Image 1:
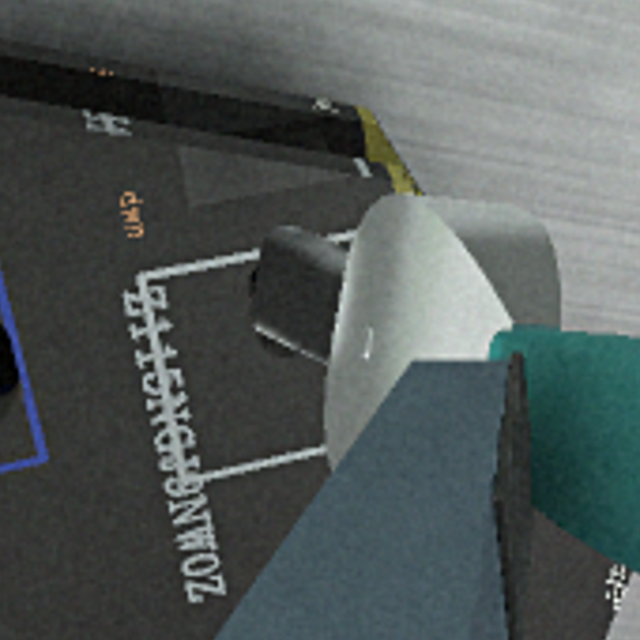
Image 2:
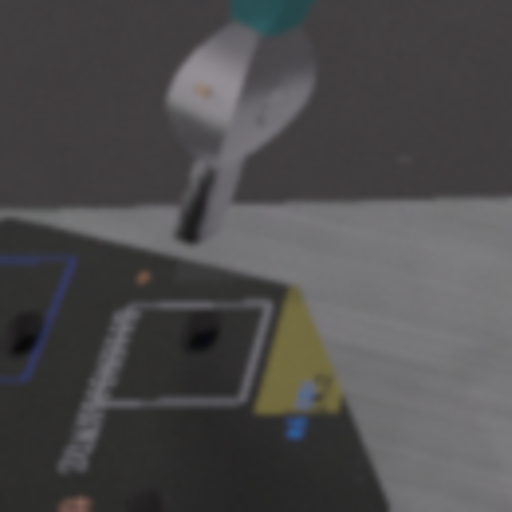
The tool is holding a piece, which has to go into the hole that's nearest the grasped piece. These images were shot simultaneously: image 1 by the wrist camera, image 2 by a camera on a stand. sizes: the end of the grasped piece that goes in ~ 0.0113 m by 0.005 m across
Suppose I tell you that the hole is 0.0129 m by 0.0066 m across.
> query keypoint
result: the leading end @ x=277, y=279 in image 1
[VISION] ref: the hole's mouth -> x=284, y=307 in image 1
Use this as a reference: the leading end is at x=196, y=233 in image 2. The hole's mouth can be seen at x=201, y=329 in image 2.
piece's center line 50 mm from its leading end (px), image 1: x=590, y=419
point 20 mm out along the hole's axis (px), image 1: x=319, y=405
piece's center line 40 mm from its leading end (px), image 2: x=262, y=26
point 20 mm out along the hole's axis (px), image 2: x=186, y=230
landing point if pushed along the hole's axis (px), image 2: x=205, y=292
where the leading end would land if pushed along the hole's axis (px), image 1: x=257, y=223
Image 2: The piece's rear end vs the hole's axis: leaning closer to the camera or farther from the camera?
farther
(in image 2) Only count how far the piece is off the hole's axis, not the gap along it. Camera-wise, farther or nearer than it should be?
Farther
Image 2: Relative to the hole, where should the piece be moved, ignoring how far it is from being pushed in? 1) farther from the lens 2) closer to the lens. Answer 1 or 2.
2
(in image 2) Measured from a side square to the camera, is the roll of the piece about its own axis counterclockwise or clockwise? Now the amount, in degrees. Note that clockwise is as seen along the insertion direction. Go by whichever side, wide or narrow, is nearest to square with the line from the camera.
clockwise, 26.0 degrees
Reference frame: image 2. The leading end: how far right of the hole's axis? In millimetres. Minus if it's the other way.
1.6
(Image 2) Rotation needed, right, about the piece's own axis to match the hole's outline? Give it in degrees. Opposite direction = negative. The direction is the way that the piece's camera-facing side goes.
23.7
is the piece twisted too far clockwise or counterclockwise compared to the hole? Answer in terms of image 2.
clockwise
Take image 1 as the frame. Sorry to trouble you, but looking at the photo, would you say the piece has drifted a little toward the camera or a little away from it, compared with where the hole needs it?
toward
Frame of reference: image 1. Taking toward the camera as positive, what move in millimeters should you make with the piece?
-10.7 mm
